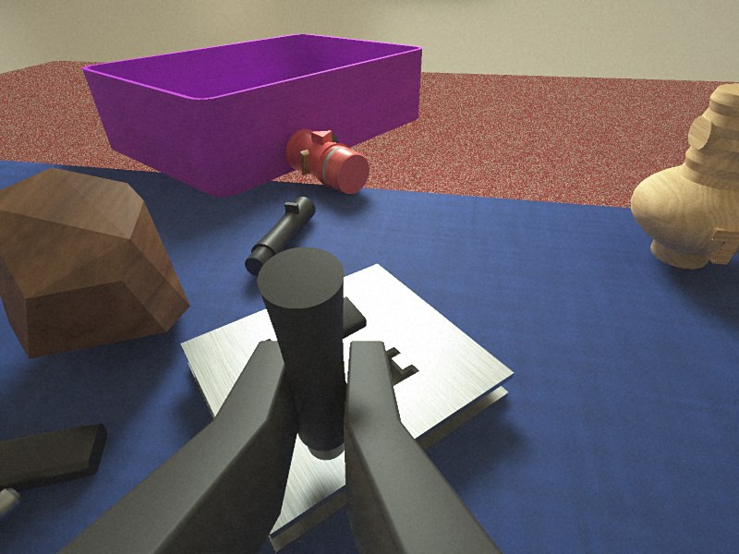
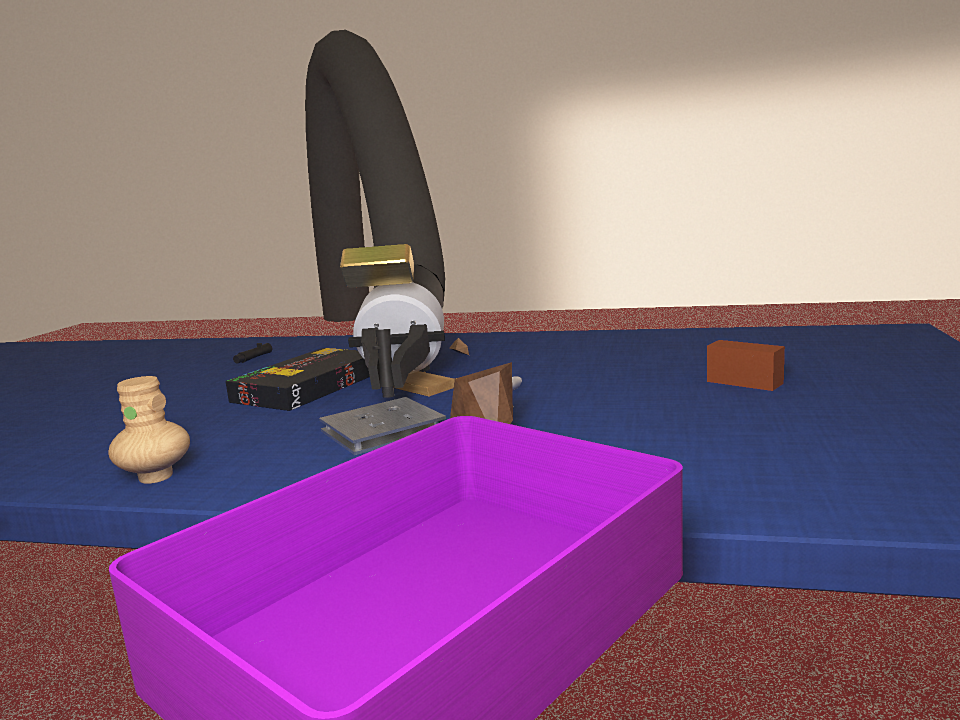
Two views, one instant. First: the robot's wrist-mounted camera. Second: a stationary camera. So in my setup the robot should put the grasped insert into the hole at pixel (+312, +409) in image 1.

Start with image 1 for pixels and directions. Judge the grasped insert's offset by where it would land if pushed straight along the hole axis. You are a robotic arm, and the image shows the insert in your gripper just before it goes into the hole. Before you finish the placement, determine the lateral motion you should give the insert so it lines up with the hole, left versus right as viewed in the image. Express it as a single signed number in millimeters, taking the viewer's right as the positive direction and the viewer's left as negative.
-2.8 mm

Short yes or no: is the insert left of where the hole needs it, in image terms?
No

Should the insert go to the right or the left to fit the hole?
It should go to the left.

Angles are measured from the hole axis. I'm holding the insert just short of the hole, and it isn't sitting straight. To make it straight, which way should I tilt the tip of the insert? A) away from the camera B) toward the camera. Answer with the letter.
B

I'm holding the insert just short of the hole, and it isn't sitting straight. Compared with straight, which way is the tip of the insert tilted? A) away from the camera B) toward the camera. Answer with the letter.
A

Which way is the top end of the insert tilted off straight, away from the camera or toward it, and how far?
Toward the camera, 9.3 degrees

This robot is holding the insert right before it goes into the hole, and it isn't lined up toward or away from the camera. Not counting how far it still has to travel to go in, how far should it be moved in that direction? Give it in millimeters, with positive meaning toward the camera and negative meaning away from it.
-14.3 mm

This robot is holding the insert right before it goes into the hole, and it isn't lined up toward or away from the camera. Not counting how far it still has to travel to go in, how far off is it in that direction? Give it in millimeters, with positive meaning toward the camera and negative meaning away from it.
+14.3 mm

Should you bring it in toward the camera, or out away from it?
Out away from it
